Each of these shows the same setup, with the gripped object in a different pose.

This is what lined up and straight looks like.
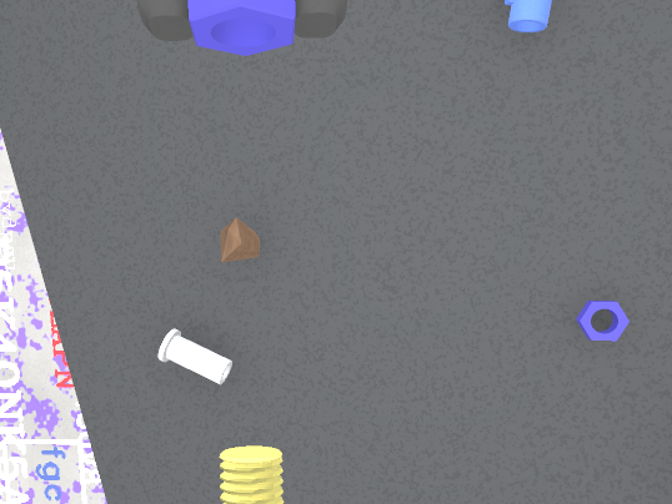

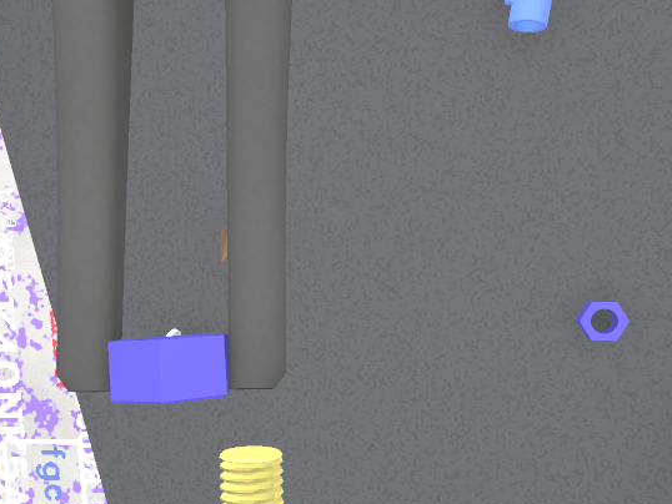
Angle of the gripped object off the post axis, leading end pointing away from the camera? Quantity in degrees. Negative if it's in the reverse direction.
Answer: 0

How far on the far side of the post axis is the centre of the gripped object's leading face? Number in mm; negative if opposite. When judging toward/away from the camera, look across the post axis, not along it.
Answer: -4.5
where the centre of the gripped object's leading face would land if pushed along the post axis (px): [175, 463]

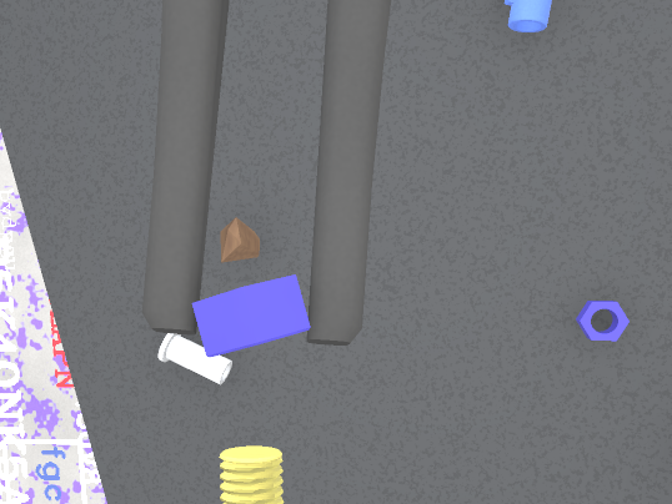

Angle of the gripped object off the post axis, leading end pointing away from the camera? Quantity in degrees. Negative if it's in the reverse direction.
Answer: -1

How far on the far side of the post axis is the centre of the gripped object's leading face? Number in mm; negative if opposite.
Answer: 0.0
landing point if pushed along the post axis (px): [262, 451]

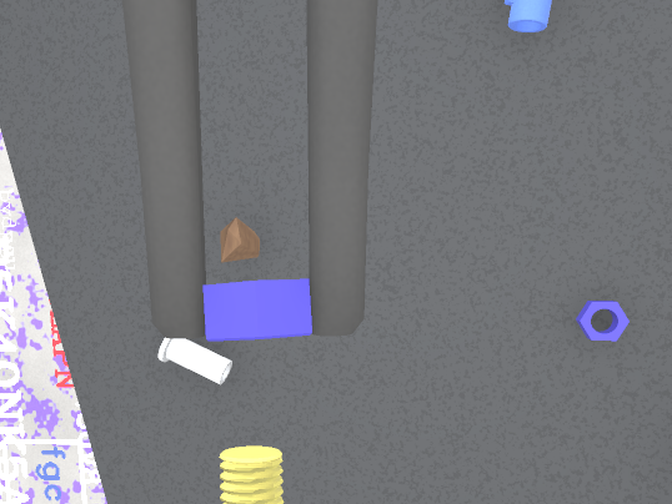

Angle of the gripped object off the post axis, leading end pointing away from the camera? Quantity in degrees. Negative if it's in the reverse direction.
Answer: 0

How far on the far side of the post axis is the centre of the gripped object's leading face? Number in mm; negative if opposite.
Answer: +1.2
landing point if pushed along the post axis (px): [262, 449]

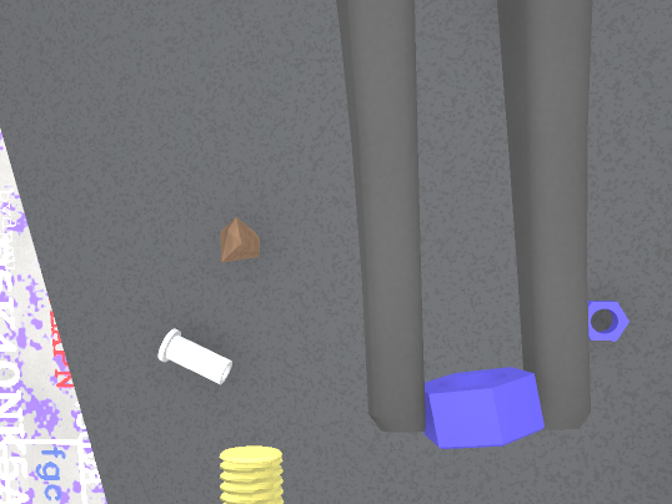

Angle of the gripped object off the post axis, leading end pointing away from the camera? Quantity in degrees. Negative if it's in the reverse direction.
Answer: +3

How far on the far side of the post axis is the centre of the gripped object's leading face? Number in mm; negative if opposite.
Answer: +4.9
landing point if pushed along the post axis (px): [482, 446]

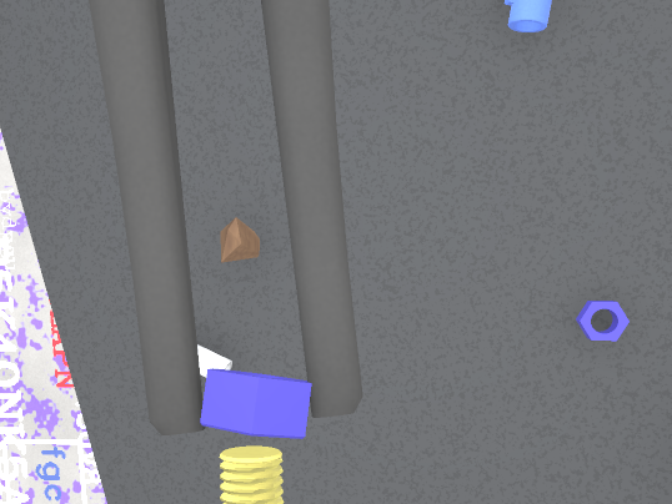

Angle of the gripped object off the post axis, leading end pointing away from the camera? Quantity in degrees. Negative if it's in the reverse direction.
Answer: -3

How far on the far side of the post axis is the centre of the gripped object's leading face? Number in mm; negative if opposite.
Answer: +2.0
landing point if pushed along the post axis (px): [253, 448]
